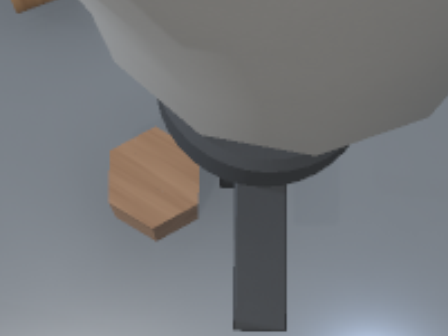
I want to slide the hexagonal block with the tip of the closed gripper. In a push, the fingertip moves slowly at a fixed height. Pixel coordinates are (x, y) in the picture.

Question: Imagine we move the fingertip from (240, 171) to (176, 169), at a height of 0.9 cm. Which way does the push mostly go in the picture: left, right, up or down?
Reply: left

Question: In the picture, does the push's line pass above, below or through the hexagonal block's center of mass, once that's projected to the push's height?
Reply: Above it

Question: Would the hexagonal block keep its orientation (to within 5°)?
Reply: No
